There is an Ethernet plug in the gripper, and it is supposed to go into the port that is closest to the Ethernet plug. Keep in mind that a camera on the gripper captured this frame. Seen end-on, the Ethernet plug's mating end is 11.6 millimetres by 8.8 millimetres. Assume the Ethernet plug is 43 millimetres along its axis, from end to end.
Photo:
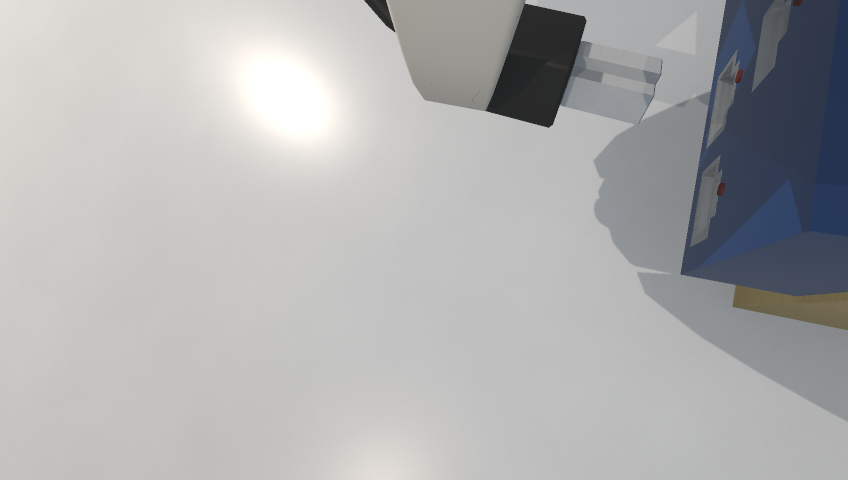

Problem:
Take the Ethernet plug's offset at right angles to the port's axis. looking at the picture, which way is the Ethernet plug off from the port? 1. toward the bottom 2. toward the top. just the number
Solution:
2
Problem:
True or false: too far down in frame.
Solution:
False
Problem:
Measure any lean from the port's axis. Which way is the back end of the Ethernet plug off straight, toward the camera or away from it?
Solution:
Toward the camera, by 5.4°.
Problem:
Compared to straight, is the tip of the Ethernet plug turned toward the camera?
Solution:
No
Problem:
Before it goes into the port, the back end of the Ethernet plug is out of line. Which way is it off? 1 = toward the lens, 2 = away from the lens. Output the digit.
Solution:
1
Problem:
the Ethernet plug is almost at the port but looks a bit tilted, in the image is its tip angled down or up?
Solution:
its tip is angled down.
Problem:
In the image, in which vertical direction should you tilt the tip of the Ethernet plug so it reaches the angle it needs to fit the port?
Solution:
Up
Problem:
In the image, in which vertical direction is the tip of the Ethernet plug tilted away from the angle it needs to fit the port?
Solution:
Down
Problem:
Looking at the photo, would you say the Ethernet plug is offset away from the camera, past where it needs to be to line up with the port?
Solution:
Yes
